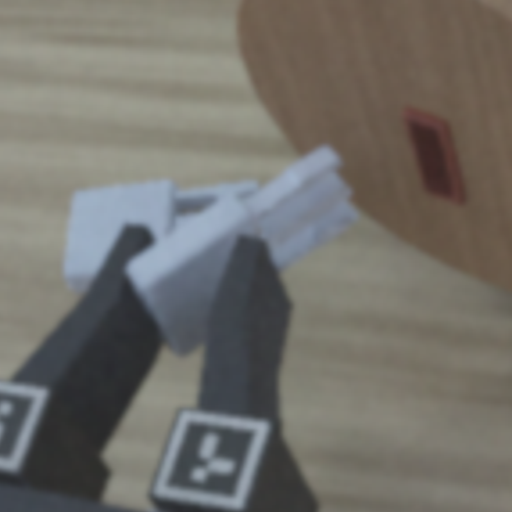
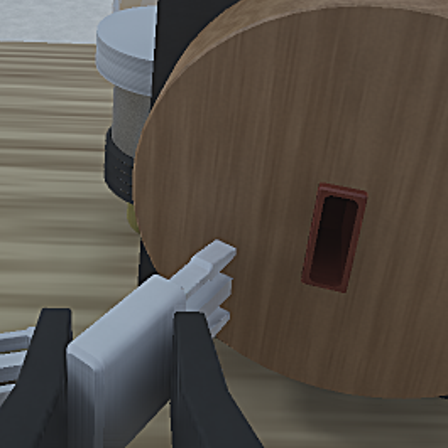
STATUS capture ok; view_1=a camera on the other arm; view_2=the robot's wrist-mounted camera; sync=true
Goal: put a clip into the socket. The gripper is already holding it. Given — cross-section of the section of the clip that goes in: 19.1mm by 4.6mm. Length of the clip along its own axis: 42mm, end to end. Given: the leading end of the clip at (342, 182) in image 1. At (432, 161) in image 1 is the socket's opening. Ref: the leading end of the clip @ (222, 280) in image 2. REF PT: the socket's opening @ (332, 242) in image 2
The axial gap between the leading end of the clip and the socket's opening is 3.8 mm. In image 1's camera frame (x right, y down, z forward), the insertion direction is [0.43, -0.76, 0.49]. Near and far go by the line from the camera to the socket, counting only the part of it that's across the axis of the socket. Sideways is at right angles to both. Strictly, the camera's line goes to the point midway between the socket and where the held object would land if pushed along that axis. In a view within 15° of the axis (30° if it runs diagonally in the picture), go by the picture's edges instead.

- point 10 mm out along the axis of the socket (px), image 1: (403, 205)
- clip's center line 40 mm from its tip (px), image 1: (162, 308)
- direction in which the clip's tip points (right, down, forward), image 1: [0.74, -0.55, 0.38]
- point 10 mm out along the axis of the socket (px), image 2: (332, 277)
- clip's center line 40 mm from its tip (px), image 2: (90, 404)
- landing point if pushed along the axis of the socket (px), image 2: (225, 267)
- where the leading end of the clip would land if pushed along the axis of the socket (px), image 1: (352, 167)

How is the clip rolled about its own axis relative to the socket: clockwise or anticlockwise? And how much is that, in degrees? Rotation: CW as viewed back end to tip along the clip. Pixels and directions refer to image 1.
anticlockwise, 3°

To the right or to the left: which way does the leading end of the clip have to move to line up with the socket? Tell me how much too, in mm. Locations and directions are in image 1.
right, 11.2 mm

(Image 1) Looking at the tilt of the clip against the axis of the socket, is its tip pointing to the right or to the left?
right

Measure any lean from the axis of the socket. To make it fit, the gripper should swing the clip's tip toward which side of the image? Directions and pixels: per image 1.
Left

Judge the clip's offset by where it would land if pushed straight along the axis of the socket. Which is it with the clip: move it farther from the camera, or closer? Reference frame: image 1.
Move it closer to the camera, 19.7 mm.

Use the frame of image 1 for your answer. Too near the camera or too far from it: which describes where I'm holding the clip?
Too far from it.

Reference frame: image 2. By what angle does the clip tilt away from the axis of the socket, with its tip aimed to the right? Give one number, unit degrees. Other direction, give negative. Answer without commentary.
22
